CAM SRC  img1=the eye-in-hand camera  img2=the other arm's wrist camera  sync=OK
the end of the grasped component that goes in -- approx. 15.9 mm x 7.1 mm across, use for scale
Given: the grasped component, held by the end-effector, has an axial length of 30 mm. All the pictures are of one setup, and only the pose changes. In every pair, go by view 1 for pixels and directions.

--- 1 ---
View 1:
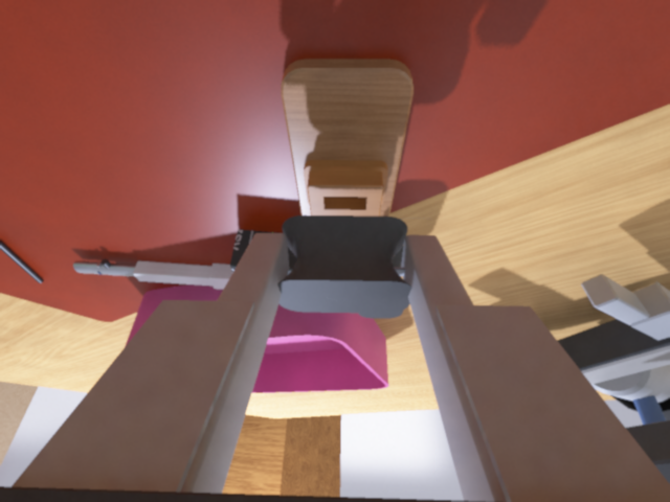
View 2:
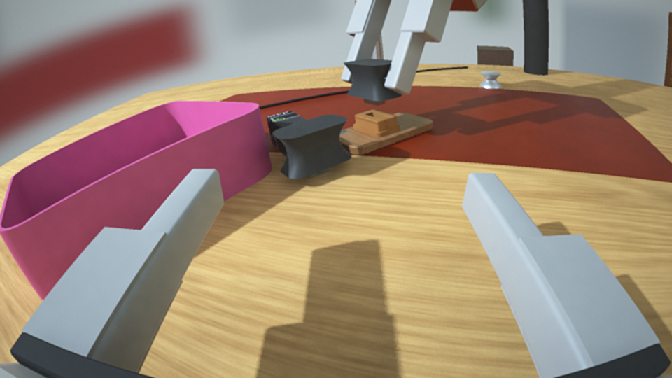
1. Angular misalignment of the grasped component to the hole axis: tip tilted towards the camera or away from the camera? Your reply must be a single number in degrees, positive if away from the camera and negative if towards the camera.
0
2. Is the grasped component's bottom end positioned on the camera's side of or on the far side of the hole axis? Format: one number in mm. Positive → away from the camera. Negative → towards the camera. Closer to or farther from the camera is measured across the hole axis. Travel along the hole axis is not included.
0.0
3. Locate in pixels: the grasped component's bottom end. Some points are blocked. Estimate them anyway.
[344, 222]
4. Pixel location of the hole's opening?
[345, 203]
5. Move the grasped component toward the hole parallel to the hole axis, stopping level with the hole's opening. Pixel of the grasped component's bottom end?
[345, 203]

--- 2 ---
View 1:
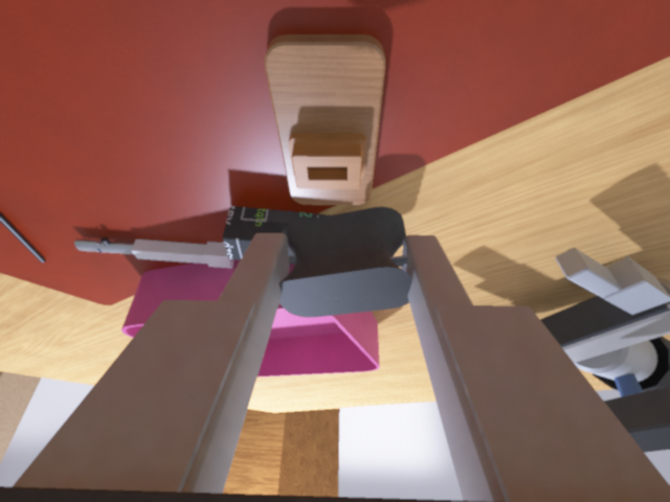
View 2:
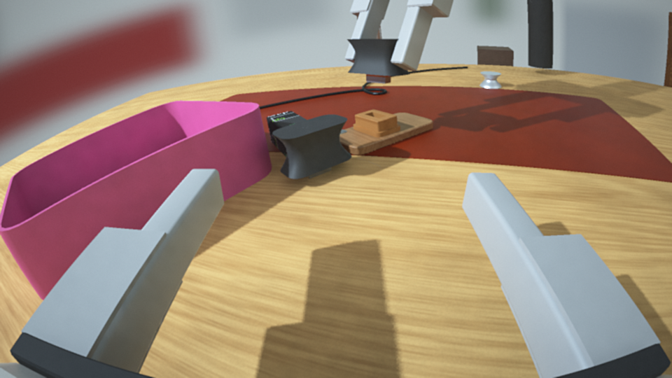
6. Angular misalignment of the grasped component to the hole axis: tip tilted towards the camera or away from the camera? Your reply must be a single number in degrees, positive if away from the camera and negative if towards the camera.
6
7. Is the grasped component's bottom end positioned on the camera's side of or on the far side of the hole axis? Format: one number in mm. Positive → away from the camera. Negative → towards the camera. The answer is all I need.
0.1
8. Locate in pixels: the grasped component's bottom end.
[344, 224]
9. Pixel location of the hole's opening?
[327, 173]
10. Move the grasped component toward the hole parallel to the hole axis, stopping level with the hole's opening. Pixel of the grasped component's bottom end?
[344, 174]

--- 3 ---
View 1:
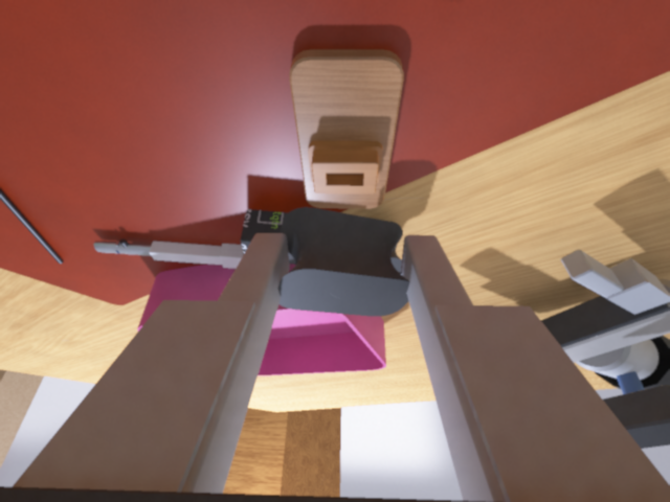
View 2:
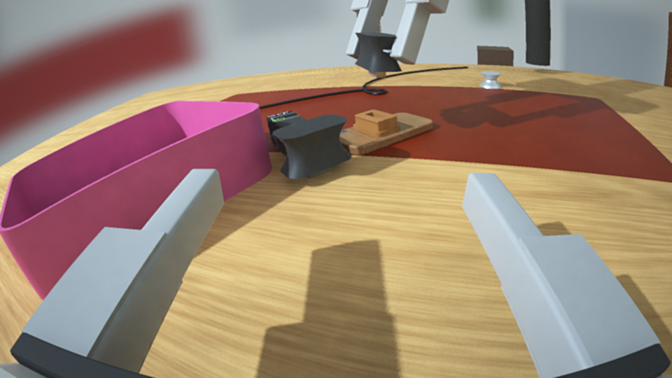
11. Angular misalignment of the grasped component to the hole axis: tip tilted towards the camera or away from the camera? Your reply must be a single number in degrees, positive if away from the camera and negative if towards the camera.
5
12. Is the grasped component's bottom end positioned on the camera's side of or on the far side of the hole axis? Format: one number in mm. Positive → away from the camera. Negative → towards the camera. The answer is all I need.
-5.7
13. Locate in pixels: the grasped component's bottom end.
[340, 223]
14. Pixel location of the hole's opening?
[344, 179]
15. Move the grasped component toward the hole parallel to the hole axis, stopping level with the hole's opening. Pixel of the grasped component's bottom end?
[341, 169]

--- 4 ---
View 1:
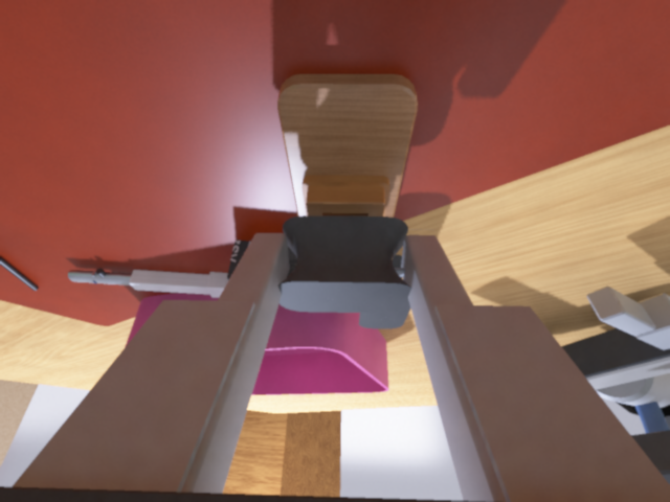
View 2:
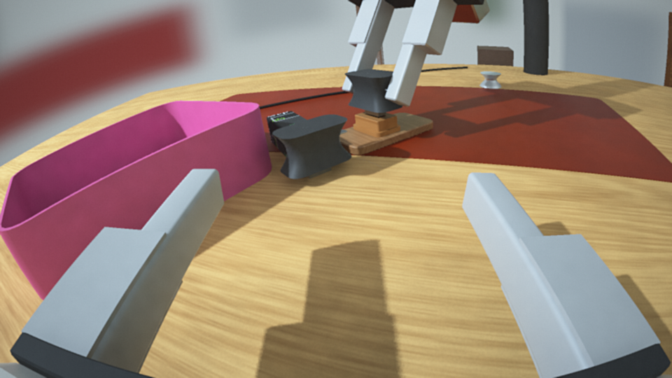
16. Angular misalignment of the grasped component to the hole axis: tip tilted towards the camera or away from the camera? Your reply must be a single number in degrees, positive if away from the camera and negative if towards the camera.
0
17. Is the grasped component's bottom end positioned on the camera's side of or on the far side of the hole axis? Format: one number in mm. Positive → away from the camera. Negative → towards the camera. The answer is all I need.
0.0
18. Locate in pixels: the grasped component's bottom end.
[345, 221]
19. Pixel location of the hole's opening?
[345, 219]
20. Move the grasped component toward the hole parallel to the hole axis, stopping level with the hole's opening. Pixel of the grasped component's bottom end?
[345, 219]
